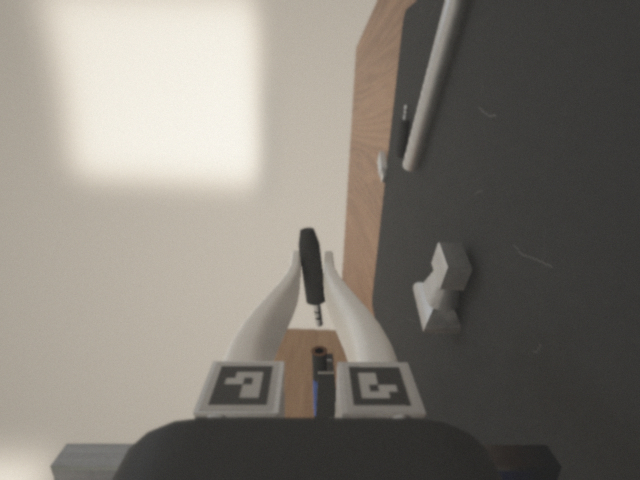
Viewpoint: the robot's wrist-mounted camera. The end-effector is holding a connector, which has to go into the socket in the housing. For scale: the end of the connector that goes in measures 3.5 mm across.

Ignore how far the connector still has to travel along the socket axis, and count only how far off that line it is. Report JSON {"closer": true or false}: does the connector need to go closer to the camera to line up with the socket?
{"closer": true}

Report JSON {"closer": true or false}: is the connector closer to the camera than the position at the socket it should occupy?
{"closer": false}

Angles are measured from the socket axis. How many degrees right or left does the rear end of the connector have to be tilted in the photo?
5° right.
